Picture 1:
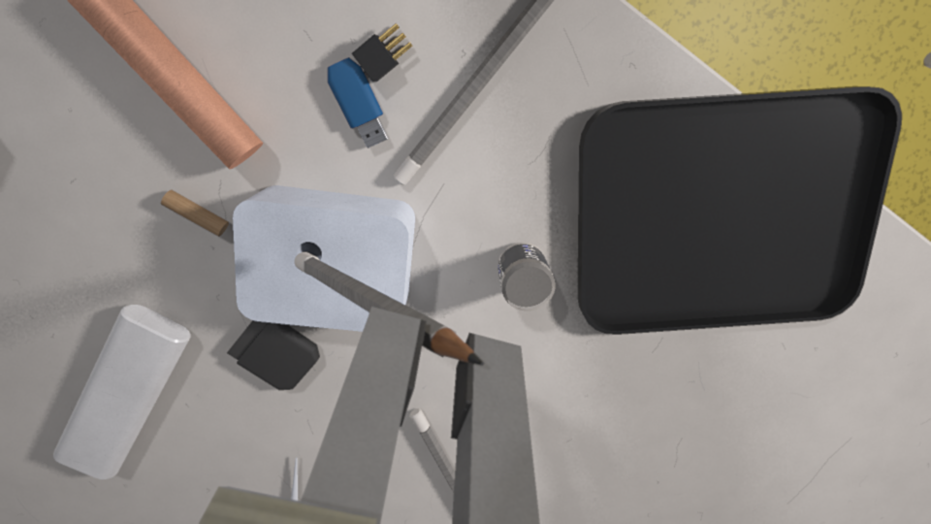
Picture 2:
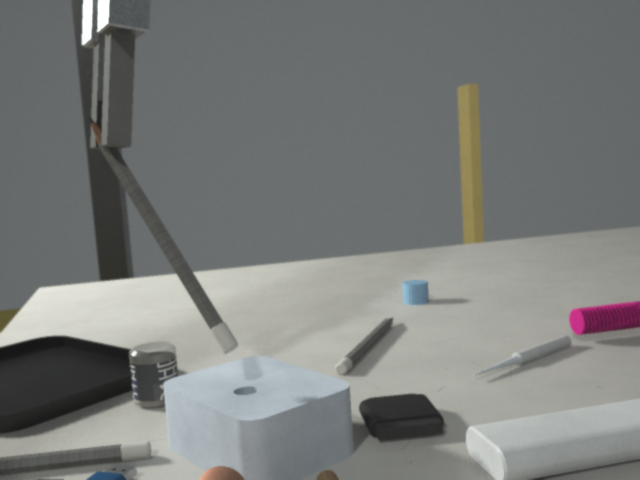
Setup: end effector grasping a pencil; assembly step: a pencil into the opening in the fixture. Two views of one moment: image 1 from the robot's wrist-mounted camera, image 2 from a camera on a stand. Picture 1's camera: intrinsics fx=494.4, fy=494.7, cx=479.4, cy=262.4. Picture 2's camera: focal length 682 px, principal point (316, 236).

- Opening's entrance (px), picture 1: (309, 253)
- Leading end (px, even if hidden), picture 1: (303, 260)
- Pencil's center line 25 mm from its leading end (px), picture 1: (319, 270)
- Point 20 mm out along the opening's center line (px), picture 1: (297, 267)
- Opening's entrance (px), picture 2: (246, 390)
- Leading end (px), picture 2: (232, 350)
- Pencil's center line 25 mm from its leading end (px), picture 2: (205, 307)
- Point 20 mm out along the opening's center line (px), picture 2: (242, 351)
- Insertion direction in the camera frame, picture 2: [0.07, 0.99, 0.11]
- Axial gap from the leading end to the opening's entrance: 21.0 mm
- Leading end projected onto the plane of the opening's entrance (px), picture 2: (235, 391)
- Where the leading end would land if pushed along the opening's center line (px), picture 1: (315, 246)
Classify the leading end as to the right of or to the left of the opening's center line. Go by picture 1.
Right
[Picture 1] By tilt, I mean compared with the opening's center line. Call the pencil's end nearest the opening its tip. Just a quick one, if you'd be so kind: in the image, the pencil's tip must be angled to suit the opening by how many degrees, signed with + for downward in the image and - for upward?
-8°
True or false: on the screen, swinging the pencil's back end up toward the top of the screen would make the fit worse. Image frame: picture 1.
True
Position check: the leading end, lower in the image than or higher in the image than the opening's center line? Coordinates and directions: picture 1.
Higher
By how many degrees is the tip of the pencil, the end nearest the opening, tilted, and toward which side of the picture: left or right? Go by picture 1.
33° to the left
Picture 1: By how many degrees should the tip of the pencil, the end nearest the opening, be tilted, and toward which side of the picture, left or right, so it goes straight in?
33° to the right
